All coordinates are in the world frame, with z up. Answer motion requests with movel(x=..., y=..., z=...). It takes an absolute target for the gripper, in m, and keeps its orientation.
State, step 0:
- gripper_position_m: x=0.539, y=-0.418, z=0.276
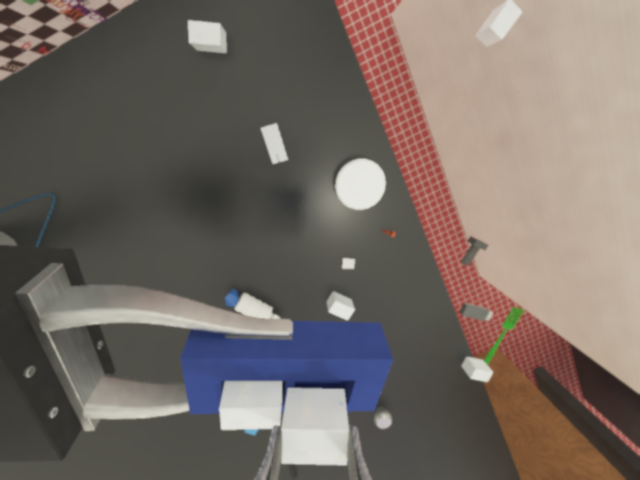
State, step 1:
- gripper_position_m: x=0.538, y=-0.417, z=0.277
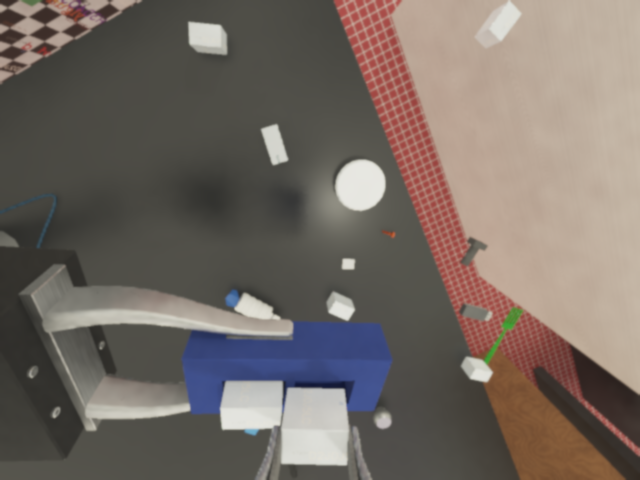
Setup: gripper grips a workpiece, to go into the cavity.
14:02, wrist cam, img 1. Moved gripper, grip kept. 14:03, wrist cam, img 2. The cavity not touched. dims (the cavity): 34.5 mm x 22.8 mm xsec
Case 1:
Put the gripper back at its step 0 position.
movel(x=0.539, y=-0.418, z=0.276)
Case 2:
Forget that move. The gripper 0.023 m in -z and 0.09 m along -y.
movel(x=0.538, y=-0.507, z=0.254)
